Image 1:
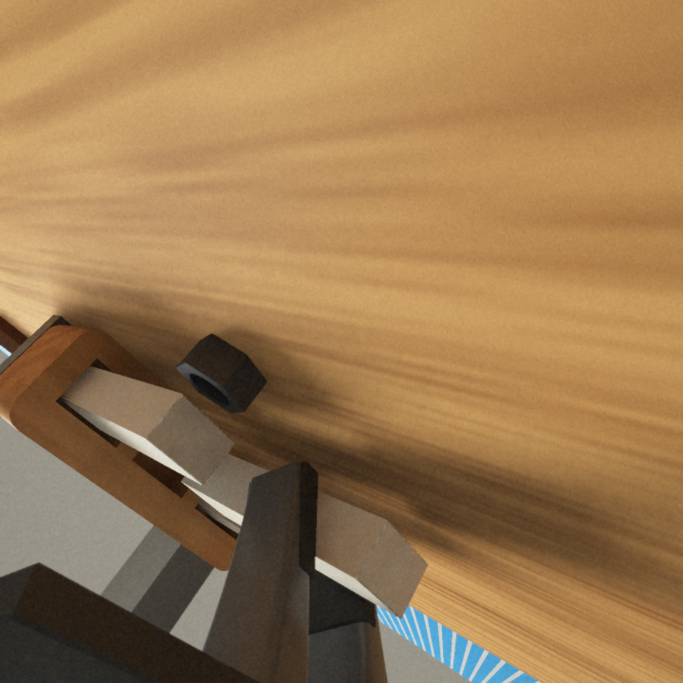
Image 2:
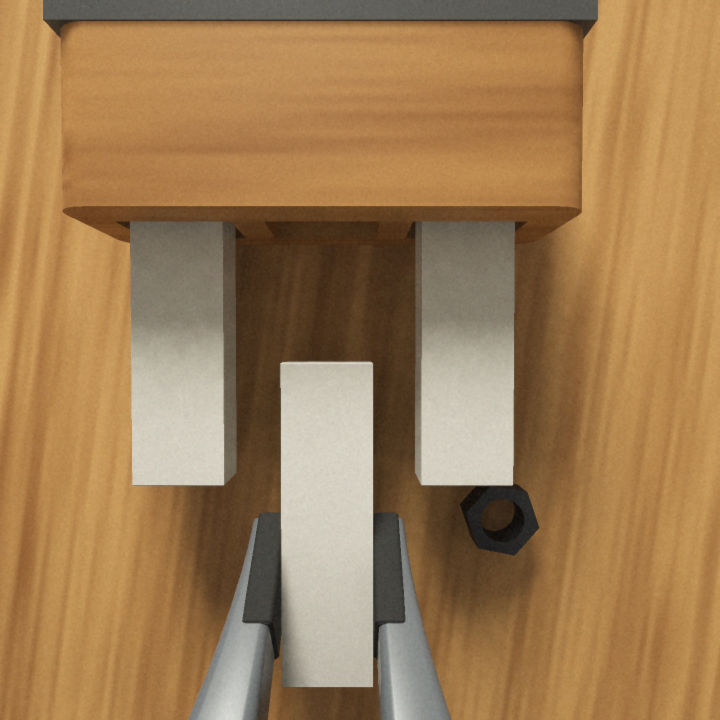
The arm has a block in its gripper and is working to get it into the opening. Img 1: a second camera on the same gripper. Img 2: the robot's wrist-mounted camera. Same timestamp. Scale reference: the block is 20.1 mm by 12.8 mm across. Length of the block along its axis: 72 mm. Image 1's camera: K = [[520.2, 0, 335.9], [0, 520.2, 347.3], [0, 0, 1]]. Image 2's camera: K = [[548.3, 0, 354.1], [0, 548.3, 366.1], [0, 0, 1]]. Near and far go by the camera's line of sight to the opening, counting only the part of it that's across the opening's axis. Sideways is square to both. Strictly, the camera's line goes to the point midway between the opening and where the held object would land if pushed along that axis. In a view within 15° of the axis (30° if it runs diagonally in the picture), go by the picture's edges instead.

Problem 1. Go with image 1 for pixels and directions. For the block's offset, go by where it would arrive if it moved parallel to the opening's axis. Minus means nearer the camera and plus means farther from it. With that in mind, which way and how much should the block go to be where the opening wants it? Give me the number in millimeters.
+1.0 mm
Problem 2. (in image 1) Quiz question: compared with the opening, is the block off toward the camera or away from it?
Toward it
